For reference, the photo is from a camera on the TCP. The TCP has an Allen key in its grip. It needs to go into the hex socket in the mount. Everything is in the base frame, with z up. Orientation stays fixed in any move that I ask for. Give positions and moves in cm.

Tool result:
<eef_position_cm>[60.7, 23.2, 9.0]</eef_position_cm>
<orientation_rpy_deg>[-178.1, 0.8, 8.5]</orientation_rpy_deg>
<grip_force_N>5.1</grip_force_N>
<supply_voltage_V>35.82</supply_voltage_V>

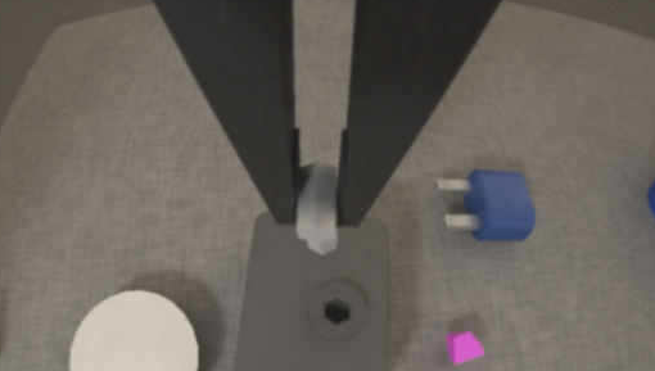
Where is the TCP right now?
[60.7, 23.2, 9.0]

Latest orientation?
[-178.1, 0.8, 8.5]

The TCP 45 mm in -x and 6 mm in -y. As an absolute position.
[56.2, 22.6, 9.0]
